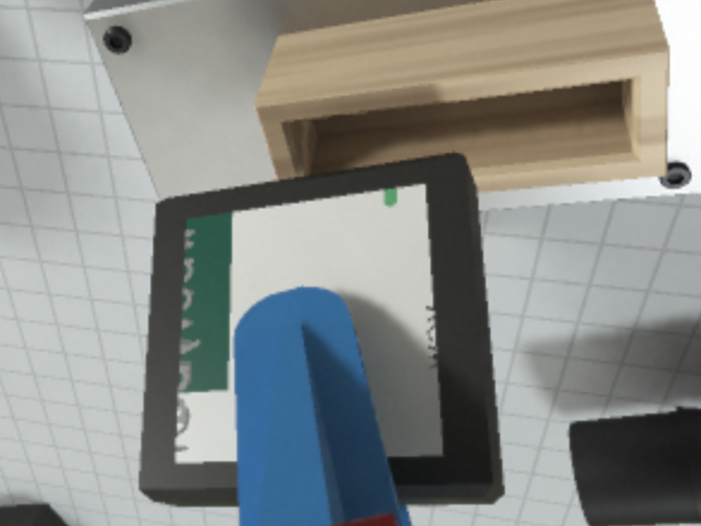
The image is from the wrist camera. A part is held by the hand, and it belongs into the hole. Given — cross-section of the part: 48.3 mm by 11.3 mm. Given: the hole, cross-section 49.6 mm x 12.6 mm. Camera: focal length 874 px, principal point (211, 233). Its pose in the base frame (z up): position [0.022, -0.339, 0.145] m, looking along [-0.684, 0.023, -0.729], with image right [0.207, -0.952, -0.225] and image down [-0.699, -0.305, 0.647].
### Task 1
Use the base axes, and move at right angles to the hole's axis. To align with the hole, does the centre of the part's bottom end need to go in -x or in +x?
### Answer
+x
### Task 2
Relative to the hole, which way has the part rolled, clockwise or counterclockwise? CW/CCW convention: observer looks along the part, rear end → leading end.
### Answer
counterclockwise
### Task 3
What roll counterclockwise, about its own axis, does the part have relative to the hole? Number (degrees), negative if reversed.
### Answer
3
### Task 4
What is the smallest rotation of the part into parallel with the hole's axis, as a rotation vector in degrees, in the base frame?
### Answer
[-16, 24, 0]
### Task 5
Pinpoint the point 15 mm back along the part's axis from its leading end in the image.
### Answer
(311, 278)
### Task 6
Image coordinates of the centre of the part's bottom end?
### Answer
(310, 187)
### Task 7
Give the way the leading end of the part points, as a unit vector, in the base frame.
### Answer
[0.40, 0.26, -0.88]
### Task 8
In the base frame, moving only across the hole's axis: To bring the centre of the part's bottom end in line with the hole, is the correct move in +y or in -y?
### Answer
-y
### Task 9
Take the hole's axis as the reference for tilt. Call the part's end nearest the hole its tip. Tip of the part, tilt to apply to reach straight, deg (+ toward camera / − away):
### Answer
-27°
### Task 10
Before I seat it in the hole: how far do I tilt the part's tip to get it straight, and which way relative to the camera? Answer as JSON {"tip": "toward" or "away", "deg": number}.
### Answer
{"tip": "away", "deg": 27}
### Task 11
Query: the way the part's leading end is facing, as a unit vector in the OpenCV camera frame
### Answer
[0.03, -0.93, 0.38]
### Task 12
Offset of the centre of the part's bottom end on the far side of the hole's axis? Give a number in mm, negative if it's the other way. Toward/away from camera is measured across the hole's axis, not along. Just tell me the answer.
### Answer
6.8
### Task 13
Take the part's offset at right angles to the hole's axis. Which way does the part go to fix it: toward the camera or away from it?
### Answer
Toward the camera, 6.8 mm.
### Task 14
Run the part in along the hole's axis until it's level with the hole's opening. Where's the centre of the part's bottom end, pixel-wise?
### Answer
(317, 160)
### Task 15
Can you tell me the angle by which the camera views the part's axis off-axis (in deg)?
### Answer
65 degrees
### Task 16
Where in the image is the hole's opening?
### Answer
(454, 140)
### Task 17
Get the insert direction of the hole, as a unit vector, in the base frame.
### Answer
[0.00, 0.00, -1.00]
